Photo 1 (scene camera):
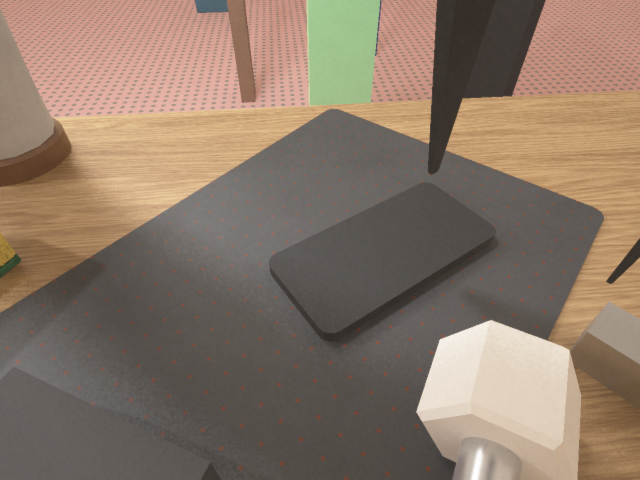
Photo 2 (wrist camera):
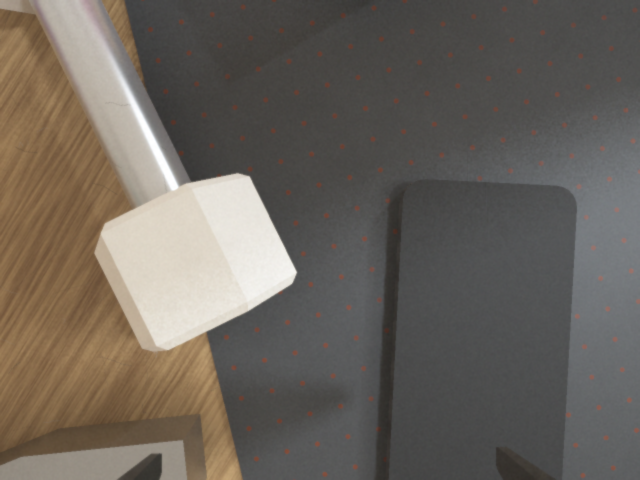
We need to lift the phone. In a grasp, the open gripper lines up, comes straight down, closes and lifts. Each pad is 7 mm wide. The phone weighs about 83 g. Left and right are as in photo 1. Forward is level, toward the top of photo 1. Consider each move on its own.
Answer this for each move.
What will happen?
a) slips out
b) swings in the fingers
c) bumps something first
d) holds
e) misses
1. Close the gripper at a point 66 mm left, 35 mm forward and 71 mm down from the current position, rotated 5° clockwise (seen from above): d
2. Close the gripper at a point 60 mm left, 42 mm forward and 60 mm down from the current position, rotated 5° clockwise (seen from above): e
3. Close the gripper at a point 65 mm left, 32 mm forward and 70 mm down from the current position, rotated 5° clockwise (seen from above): d
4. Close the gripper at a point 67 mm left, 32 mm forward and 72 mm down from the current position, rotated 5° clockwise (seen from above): d
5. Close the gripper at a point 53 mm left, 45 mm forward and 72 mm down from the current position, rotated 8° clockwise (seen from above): d
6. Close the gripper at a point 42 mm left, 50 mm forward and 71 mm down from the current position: d
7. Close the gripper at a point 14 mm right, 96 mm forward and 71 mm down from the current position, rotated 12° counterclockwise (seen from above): a
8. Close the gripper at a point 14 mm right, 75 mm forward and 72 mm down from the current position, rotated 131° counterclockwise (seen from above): a
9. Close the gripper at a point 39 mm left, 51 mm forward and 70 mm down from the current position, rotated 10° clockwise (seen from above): d
